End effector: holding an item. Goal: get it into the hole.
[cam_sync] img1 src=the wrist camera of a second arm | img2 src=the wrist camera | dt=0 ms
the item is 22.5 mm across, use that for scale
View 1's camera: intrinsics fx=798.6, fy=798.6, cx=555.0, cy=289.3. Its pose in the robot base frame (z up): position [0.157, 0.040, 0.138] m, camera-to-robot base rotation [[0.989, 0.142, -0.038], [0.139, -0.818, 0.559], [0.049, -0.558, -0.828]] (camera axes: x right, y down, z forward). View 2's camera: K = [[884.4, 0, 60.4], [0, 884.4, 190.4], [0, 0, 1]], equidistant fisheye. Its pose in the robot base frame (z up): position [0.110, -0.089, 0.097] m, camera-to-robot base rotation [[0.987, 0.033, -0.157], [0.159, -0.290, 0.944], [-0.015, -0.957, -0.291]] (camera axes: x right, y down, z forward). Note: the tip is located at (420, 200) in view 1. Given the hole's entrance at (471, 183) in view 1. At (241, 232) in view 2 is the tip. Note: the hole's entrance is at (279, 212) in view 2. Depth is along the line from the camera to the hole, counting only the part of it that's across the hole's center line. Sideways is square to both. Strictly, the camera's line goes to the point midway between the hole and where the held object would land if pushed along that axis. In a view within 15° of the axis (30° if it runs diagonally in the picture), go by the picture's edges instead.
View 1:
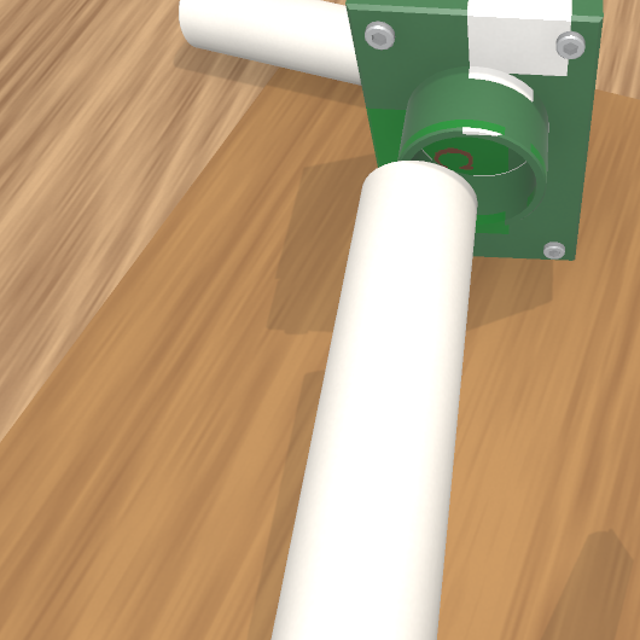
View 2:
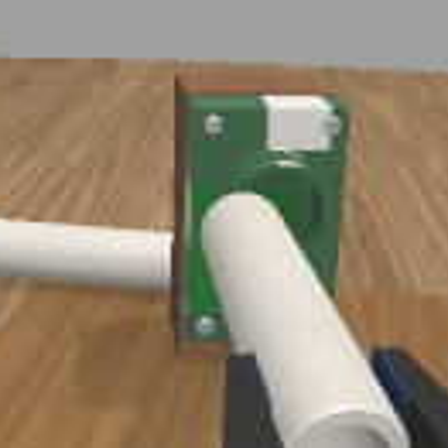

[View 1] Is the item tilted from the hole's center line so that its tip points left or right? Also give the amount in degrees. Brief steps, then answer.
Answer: Tip at (420, 200)
50 mm back along its center line: (385, 437)
If it were straight, that would be at (385, 437)
The difference has a component of 0.0 px right
At about 6.3 px/mm, that's 0.0 / 6.3 = 0.0 mm
Its tail end leans asin(0.0 / 50) = 0° that way
Answer: 0 deg
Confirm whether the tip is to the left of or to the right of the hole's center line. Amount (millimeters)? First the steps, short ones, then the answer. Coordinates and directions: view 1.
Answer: Tip at (420, 200), hole at (471, 183)
Gap along the axis ≈ 0.2 mm
Pushed straight in, it lands at (420, 199)
Its miss has a component of 49.1 px left
Scale that way ≈ 5.22 px/mm
Offset = 49.1 / 5.22 = 9.4 mm
Answer: left, 9.4 mm
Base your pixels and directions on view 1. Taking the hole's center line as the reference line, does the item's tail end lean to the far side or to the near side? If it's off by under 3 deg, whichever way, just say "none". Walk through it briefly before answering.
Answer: If it were straight, the item would be seen about 50° from end-on
It's seen about 50° from end-on
Its tail end leans 50 - 50 = 0°
Answer: none
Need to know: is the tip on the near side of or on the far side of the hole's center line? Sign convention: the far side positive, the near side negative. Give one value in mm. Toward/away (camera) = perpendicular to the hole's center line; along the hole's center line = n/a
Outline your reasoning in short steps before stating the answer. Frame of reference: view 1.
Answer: View 1: tip at (420, 200), hole at (471, 183)
View 2: tip at (241, 232), hole at (279, 212)
Let g be the gap along the axis, d the offset away from view 1's camera, and s the offset to the right in view 1
s ≈ -9.4 mm
In view 1 it looks 4.4 mm out along the axis: 0.75 g + 0.66 d + 0.03 s = 4.4
In view 2 it looks -11.6 mm across the axis (right is positive): -0.67 d + 0.75 s = -11.6
Solving: g = 0.3 mm, d = 6.8 mm
Answer: 6.8
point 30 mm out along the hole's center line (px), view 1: (458, 316)
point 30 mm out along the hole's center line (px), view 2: (303, 252)
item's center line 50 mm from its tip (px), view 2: (276, 308)
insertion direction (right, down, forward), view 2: [0.04, -0.29, 0.96]
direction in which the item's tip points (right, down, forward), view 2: [0.04, -0.29, 0.96]
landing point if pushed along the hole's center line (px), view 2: (241, 232)
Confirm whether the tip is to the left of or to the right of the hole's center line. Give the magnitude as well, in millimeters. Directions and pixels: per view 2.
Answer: left, 11.6 mm
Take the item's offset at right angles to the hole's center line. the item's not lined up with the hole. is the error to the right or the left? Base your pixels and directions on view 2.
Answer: to the left
